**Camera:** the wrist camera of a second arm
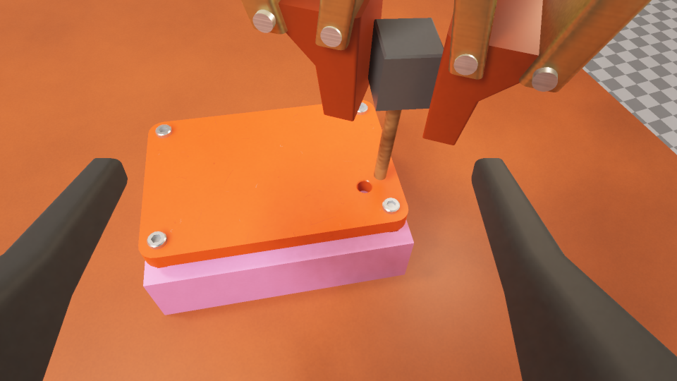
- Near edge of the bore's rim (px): x=363, y=192
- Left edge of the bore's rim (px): x=357, y=185
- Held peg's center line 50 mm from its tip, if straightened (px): x=399, y=43

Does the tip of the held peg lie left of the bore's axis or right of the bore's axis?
Right

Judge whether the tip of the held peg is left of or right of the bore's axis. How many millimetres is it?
Right, 4.5 mm
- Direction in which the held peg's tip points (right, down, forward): [-0.06, 0.58, 0.81]
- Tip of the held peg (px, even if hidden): x=379, y=175
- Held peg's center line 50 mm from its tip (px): x=407, y=48
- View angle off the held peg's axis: 38°
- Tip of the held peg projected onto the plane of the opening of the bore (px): x=379, y=181

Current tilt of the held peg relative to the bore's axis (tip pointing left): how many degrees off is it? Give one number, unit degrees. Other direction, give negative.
2
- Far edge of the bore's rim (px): x=365, y=180

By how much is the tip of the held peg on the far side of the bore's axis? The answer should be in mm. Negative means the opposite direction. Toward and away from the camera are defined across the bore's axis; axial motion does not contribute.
2.8
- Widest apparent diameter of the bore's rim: 15 px
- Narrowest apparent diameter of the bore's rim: 12 px

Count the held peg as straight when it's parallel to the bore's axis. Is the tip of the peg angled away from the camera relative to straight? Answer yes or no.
yes
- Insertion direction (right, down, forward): [-0.03, 0.61, 0.79]
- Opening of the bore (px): x=364, y=186
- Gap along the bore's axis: 2.9 mm
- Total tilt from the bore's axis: 3°
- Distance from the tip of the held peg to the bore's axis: 5.3 mm
